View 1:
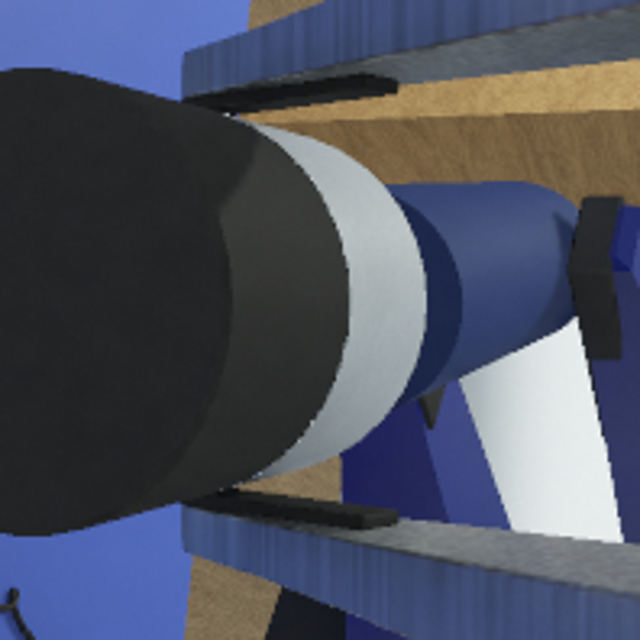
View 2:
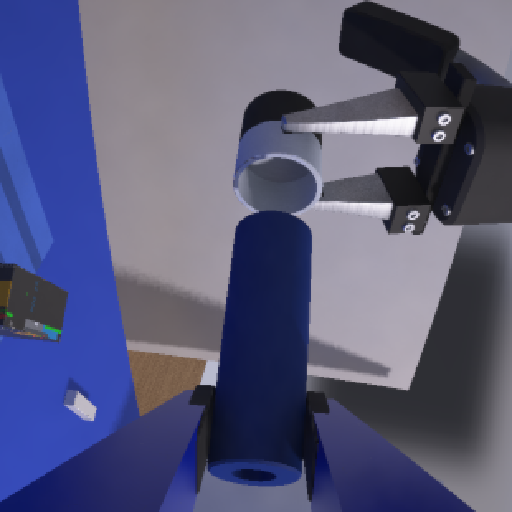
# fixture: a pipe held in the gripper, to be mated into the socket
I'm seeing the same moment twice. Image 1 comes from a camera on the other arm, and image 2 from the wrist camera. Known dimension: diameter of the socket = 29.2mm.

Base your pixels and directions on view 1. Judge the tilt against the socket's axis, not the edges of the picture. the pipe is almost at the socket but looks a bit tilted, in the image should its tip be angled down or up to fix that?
its tip should be angled up.
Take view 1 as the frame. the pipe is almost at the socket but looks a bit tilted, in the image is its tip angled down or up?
its tip is angled down.
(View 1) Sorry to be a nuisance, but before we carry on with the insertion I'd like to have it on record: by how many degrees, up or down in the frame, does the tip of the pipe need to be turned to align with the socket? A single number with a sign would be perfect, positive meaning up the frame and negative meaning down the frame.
+4°
